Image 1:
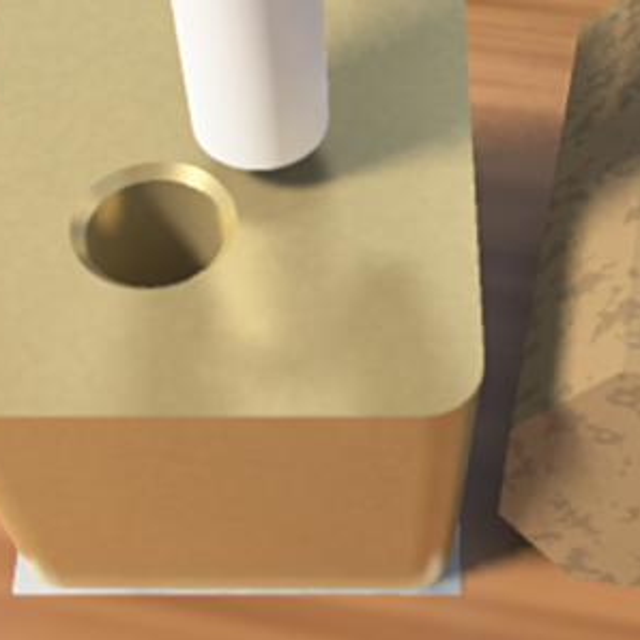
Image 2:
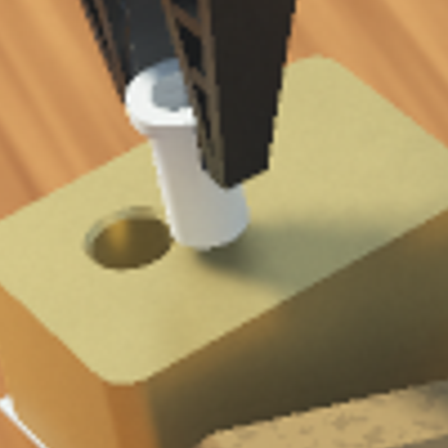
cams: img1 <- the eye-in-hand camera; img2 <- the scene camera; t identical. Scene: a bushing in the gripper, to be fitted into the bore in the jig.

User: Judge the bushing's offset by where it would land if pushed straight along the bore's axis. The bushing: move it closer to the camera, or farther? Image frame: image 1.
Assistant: Closer

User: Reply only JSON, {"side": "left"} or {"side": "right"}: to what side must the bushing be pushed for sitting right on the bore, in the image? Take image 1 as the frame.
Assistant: {"side": "left"}

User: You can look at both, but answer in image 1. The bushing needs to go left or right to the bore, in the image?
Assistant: Left
